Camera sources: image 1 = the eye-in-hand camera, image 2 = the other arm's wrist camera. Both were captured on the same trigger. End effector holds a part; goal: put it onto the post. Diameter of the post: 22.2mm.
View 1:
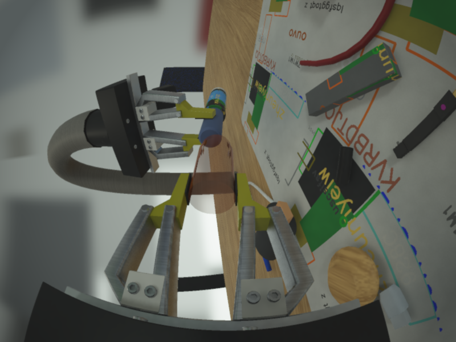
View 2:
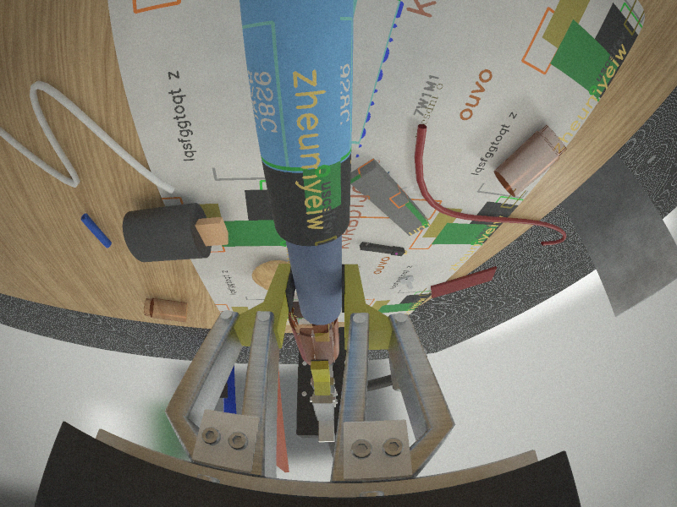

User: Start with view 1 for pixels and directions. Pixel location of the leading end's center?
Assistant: [216, 147]
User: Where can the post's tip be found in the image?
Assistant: [209, 138]
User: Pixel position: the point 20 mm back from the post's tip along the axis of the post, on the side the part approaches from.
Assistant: [207, 149]
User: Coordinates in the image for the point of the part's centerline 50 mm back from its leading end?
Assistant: [213, 182]
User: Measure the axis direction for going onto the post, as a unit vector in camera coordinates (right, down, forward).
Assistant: [0.00, -0.60, 0.80]
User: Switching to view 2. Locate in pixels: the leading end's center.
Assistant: [311, 305]
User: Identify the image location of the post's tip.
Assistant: [321, 308]
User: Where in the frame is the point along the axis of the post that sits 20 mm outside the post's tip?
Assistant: [323, 325]
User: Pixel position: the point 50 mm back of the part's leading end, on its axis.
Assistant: [318, 340]
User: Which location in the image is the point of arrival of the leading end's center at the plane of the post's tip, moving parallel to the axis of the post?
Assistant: [310, 299]
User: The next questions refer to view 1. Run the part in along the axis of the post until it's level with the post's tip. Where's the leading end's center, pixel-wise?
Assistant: [216, 144]
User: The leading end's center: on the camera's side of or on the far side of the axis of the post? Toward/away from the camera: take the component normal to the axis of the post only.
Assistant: far side
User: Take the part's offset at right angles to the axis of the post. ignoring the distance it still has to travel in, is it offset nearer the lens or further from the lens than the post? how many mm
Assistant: further from the lens, 5.0 mm
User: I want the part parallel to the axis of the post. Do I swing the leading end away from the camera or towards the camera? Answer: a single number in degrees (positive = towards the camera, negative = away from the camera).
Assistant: 1
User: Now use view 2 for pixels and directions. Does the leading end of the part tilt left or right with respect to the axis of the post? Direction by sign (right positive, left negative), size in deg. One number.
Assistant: -1
